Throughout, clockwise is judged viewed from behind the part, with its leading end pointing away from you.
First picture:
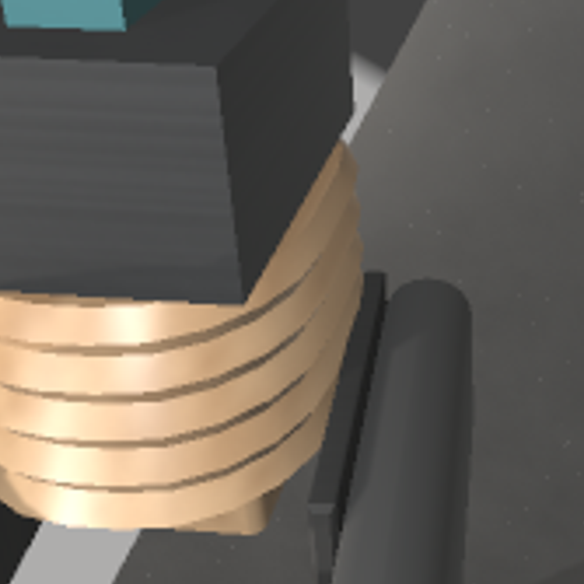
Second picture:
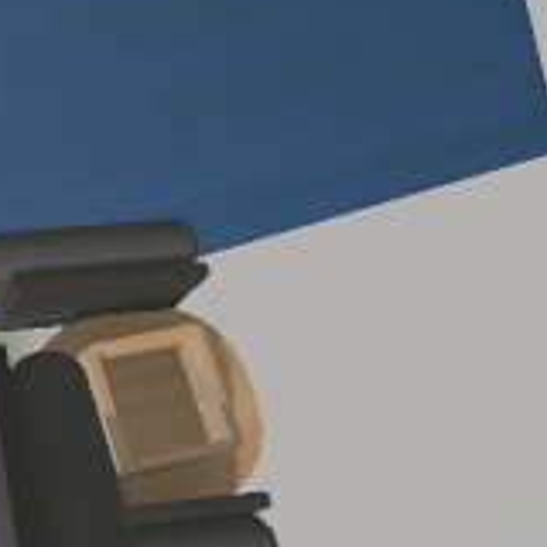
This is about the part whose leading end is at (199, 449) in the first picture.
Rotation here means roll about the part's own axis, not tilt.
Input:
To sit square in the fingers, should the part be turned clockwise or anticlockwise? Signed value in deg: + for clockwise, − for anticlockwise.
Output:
-6

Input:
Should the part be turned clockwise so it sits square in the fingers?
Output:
No
